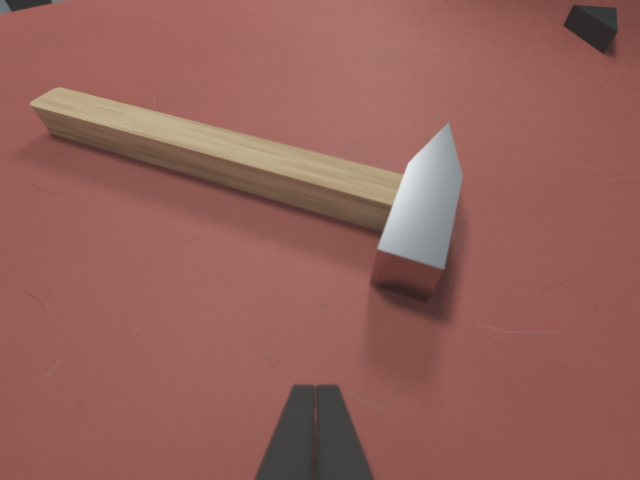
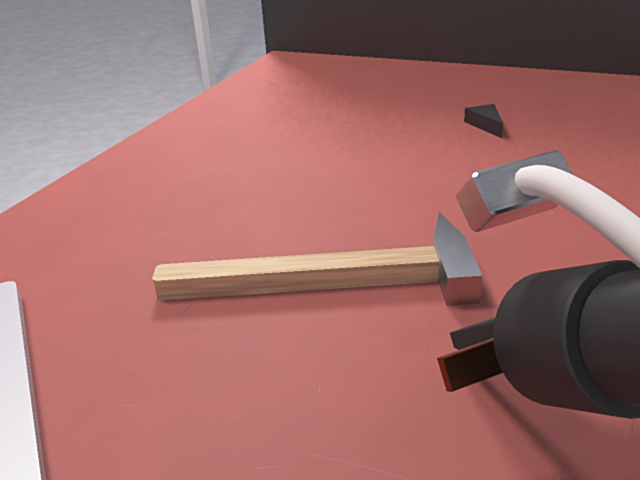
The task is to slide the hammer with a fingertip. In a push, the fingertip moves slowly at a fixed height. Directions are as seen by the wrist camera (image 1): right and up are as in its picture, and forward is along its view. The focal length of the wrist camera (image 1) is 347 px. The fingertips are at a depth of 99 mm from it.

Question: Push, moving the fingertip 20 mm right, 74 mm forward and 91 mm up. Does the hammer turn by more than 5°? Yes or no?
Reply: Yes

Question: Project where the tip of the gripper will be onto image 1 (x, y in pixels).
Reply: (358, 147)
